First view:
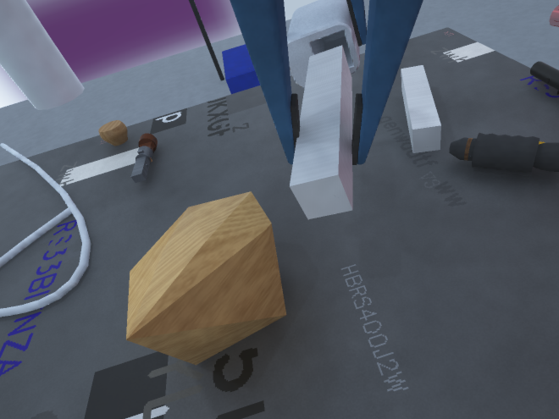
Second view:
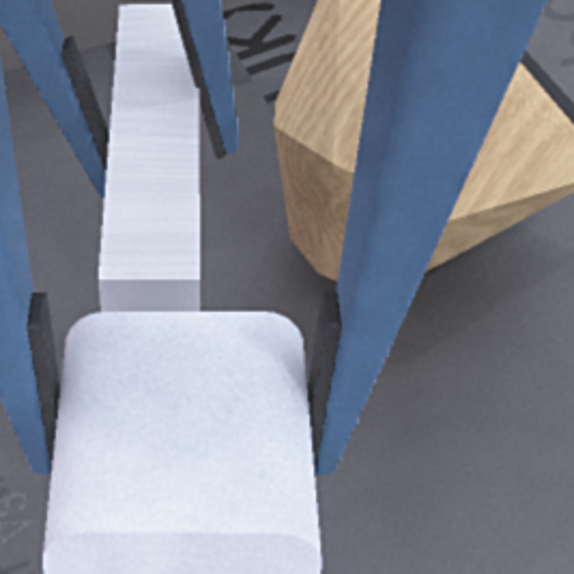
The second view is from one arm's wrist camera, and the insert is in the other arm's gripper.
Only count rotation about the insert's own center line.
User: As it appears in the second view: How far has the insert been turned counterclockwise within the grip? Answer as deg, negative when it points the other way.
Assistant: -19
